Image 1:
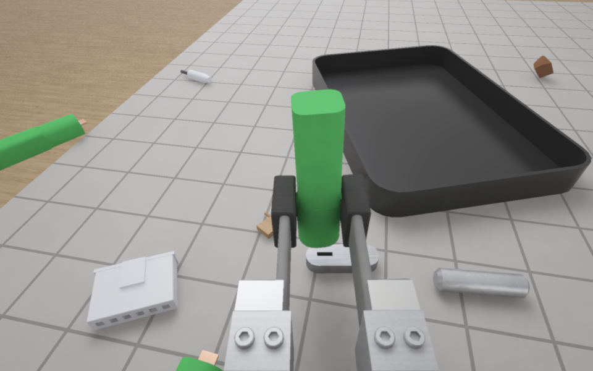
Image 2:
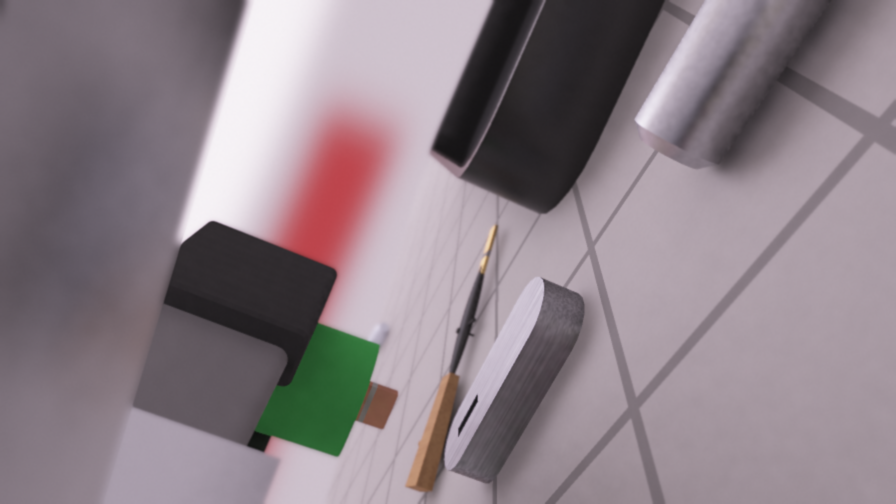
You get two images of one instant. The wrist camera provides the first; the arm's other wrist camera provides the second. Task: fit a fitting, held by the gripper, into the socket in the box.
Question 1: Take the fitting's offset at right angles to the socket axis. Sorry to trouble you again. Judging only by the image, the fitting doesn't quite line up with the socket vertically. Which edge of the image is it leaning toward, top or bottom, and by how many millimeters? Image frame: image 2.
Bottom, 3.8 mm
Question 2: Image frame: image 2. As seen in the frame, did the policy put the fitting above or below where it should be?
Below
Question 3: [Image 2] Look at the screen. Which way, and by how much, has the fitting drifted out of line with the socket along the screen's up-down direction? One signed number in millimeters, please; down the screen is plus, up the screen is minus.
+3.8 mm
